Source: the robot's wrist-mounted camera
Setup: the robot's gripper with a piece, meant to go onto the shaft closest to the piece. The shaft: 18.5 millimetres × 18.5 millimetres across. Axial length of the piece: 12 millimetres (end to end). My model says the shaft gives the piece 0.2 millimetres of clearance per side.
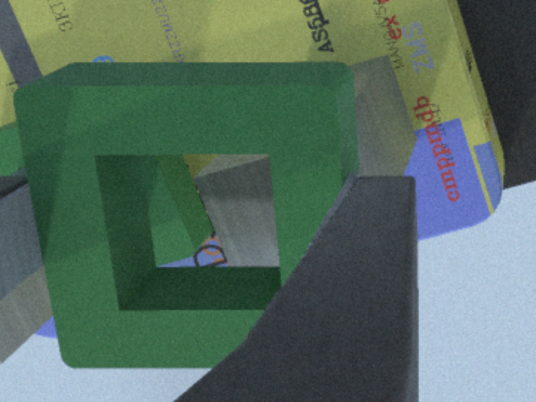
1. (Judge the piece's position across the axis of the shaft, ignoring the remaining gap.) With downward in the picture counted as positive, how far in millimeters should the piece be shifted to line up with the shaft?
+6.9 mm
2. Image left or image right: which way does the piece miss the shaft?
Image left
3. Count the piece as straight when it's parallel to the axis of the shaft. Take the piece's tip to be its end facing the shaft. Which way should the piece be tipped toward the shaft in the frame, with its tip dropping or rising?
dropping
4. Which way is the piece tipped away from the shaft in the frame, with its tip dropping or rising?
rising
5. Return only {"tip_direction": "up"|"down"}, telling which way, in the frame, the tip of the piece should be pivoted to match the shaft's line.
{"tip_direction": "down"}
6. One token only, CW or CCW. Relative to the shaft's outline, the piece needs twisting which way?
CCW
